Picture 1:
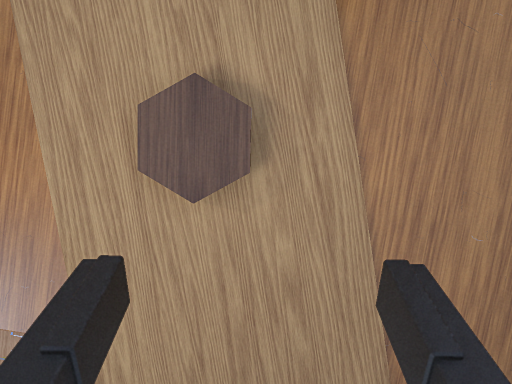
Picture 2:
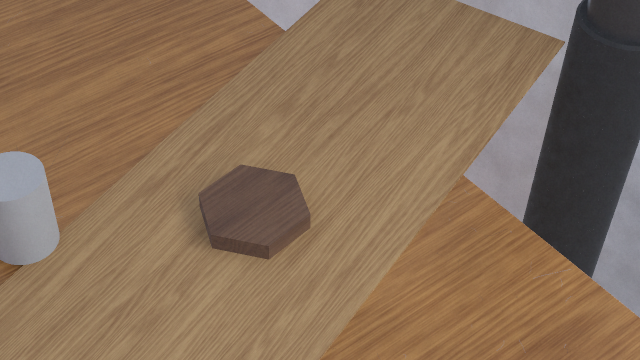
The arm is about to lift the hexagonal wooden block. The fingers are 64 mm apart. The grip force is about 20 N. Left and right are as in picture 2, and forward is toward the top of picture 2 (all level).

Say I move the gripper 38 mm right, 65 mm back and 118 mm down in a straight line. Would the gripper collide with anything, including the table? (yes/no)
no
